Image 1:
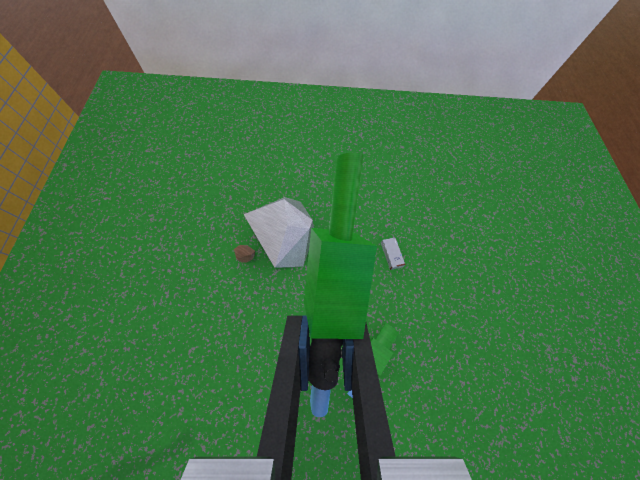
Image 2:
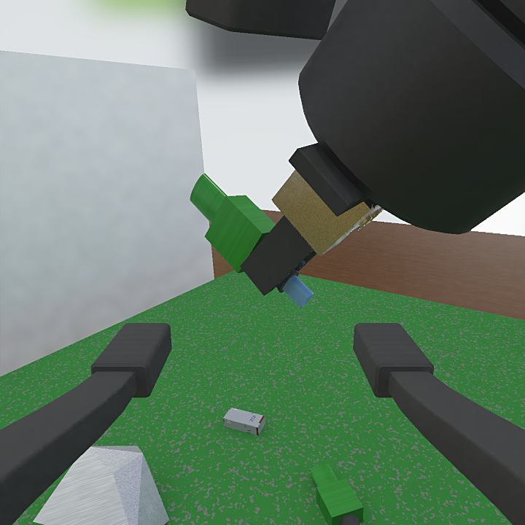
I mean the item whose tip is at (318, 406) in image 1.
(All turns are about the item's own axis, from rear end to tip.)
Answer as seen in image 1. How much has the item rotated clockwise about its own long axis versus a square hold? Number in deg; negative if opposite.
-9.2
